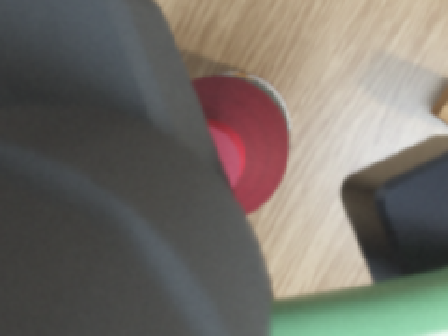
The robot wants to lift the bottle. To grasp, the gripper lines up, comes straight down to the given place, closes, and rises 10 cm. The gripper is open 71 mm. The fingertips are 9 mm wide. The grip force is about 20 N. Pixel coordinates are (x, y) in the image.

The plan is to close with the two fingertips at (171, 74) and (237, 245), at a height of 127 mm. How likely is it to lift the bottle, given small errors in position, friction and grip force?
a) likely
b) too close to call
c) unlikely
a
